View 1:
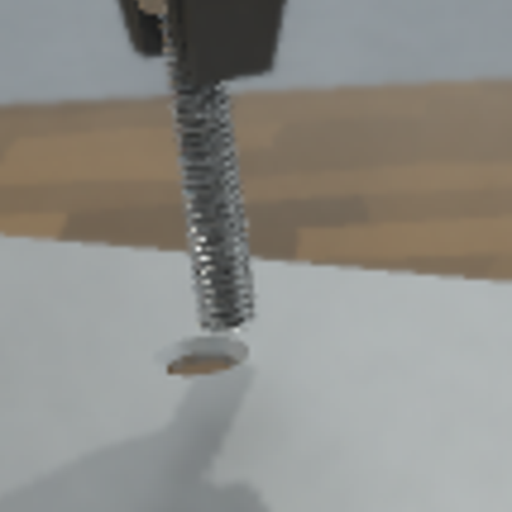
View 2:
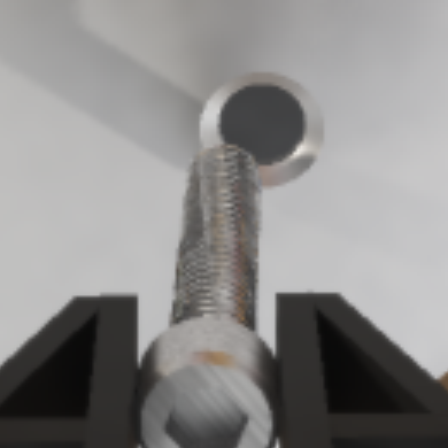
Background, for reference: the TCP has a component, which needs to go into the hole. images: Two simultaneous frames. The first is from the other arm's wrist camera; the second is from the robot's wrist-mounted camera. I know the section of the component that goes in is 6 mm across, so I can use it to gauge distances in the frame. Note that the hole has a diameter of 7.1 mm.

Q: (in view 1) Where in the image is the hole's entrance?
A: [200, 355]
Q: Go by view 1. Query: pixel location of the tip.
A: [228, 322]
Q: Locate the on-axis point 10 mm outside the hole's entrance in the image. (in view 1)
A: [190, 263]
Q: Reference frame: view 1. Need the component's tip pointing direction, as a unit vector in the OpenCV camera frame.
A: [0.09, 0.94, 0.32]
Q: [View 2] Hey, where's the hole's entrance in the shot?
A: [262, 130]
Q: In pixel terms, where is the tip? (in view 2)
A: [223, 178]
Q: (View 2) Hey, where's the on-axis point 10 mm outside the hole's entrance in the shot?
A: [263, 183]
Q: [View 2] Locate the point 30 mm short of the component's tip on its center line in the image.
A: [210, 357]
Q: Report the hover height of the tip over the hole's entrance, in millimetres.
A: 4.1 mm
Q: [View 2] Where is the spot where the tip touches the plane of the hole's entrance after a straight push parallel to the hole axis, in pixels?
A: [223, 156]
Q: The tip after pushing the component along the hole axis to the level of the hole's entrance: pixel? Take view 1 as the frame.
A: [232, 360]
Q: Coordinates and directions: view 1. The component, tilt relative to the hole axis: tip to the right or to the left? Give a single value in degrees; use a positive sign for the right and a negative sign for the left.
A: 1
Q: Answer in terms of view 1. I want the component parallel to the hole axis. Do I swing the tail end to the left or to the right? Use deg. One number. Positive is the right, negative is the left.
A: 1
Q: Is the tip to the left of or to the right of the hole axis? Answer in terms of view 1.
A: Right
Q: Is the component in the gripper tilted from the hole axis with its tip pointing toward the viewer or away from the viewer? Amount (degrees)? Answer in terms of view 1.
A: Away, 2°
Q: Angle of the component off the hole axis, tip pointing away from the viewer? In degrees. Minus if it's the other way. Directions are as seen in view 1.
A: 2
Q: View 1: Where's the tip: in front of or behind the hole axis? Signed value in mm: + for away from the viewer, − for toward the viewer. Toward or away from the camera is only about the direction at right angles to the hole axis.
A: -2.2
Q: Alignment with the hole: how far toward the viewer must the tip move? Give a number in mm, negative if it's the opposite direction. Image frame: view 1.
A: -2.2
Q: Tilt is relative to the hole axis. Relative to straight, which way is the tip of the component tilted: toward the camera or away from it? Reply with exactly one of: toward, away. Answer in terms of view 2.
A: away
